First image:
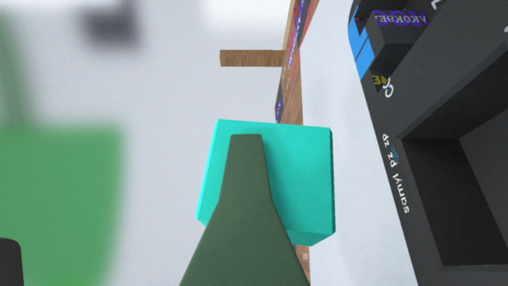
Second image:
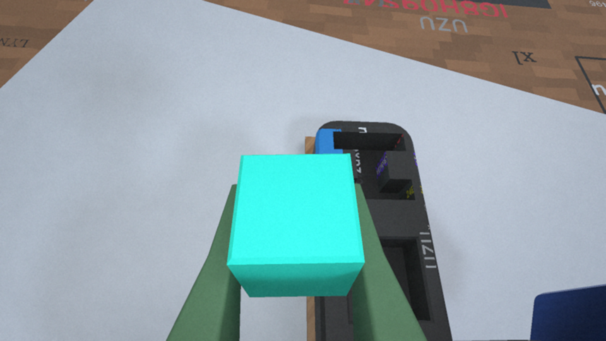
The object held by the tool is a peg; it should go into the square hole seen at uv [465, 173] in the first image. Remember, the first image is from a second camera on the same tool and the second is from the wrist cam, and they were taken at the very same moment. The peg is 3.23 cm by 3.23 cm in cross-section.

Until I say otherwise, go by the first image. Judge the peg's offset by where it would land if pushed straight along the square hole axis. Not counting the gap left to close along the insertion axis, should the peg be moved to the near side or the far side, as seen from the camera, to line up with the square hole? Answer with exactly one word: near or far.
near

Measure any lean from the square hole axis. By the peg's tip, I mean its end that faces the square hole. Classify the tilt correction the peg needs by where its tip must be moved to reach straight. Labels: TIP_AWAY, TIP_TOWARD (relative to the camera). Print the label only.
TIP_AWAY

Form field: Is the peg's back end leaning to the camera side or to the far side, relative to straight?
The back end leans 6° to the far side.

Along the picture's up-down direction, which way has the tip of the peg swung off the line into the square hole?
Downward

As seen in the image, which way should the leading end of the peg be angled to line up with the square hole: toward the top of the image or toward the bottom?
top

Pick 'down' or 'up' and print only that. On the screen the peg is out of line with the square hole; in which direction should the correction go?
up

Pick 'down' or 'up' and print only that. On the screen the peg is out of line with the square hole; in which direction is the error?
down
